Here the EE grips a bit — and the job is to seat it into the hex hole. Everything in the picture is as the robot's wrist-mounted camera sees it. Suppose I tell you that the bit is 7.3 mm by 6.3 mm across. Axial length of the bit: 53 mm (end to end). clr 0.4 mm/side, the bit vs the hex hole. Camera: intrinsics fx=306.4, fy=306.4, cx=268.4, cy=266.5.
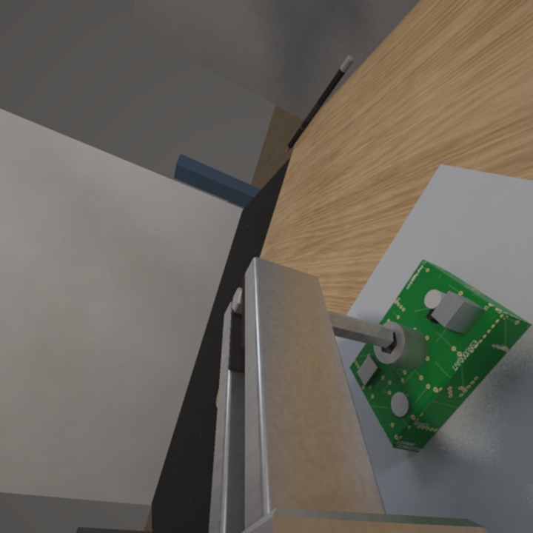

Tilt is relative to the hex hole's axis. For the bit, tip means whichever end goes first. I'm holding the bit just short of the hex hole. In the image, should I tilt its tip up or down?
Down
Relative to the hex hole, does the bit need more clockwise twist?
No.
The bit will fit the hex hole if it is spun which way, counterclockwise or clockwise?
counterclockwise
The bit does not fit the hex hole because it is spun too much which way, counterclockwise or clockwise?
clockwise
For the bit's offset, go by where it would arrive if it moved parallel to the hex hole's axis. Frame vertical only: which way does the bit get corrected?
Toward the bottom
